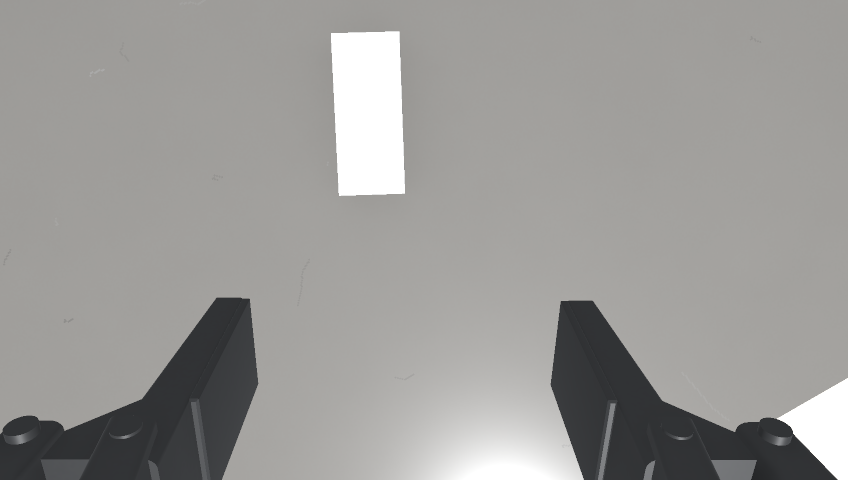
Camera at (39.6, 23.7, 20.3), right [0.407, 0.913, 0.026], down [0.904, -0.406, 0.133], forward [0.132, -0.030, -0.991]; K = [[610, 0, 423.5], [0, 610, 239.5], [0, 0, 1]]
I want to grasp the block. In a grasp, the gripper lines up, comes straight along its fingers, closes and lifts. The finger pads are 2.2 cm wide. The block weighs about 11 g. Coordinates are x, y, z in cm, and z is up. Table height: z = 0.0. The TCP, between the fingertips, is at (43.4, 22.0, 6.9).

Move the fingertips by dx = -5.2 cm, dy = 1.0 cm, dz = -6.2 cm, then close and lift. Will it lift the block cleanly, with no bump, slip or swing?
Yes.
